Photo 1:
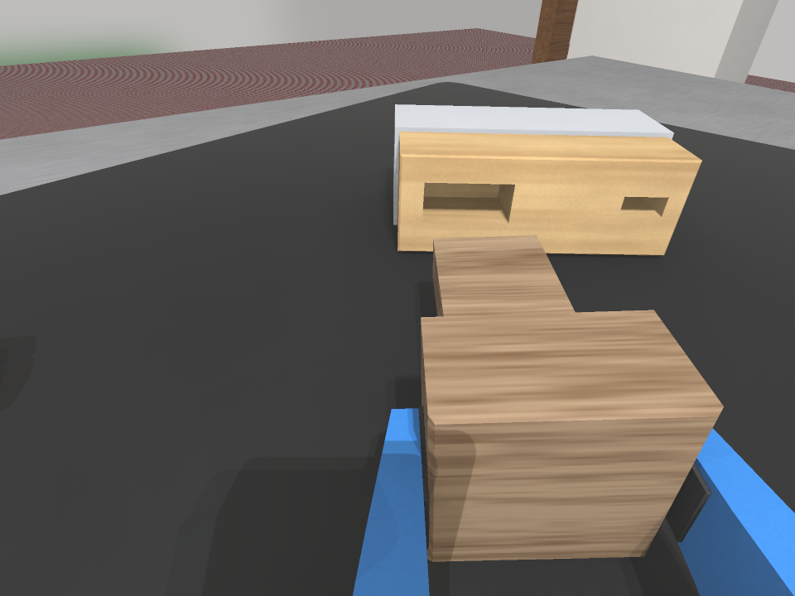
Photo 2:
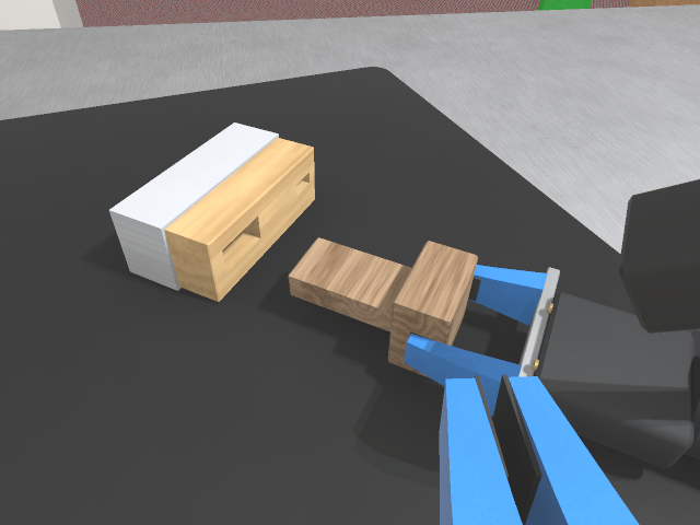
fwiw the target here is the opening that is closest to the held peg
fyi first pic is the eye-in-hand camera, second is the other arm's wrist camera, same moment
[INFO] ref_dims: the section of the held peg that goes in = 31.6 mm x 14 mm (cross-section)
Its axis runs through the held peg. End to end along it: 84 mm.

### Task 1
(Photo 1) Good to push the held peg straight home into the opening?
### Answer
No. Twist the held peg 3° clockwise, as seen from its rear end. Then slide it straight in.
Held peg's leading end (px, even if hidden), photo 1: (482, 254)
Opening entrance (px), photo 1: (467, 203)
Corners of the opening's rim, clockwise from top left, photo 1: (424, 182), (515, 184), (508, 223), (422, 222)
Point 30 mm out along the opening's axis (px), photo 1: (479, 242)
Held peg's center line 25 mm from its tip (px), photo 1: (496, 301)
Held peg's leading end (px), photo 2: (303, 264)
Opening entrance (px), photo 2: (242, 244)
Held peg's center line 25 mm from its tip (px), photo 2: (346, 279)
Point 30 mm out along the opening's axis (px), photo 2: (290, 260)
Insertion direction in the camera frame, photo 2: [-0.90, -0.30, 0.32]
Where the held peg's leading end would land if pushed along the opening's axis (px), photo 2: (242, 243)
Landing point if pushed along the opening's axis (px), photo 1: (467, 203)
